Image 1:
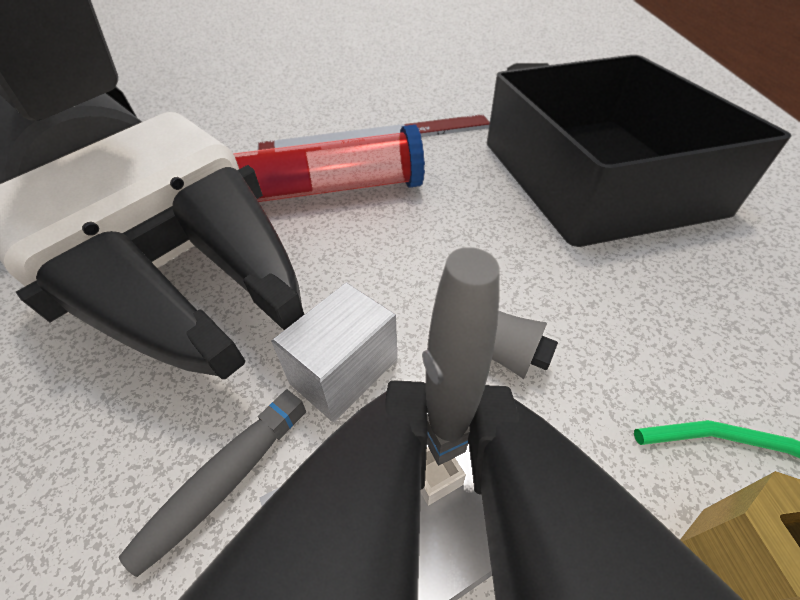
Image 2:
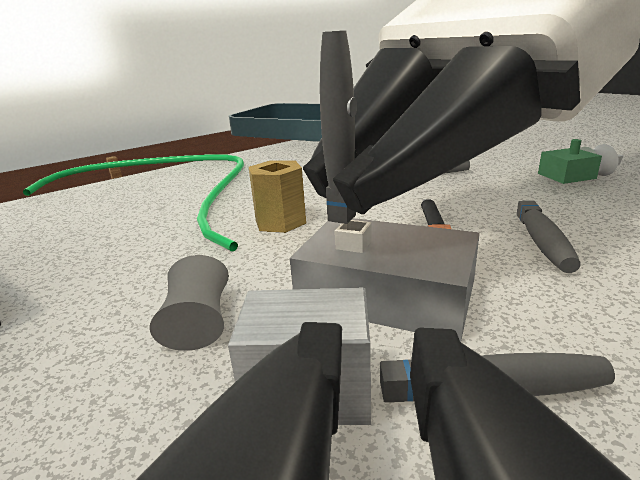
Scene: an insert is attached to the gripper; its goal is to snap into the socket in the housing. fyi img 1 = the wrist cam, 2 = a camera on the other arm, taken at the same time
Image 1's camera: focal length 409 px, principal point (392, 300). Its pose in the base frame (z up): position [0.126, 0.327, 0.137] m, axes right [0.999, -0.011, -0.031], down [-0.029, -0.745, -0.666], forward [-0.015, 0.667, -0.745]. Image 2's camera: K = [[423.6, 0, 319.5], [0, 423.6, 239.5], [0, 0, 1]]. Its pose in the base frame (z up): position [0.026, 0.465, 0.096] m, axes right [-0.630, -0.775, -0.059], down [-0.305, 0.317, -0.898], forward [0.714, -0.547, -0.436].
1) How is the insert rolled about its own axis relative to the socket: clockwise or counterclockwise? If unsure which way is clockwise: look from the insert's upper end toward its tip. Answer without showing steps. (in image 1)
Clockwise

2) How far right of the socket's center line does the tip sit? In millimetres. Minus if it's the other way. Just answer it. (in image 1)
+1

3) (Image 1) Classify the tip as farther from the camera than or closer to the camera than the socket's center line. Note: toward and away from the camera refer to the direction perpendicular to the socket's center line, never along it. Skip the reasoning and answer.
Farther

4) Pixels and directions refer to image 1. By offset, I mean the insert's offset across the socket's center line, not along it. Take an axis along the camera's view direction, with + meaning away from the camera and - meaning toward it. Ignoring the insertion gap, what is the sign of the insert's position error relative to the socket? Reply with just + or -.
+

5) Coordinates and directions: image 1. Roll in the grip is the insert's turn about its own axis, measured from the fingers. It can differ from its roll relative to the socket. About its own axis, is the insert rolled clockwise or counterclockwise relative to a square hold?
Counterclockwise
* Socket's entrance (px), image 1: (436, 465)
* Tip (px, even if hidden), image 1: (444, 445)
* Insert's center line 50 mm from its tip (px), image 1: (463, 324)
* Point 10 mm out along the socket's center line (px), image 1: (438, 449)
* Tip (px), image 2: (341, 218)
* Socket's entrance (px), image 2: (353, 225)
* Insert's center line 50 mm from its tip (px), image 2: (336, 77)
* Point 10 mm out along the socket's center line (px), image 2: (352, 201)
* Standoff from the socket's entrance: 3 mm
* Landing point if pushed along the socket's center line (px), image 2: (342, 227)
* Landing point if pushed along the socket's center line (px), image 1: (443, 450)
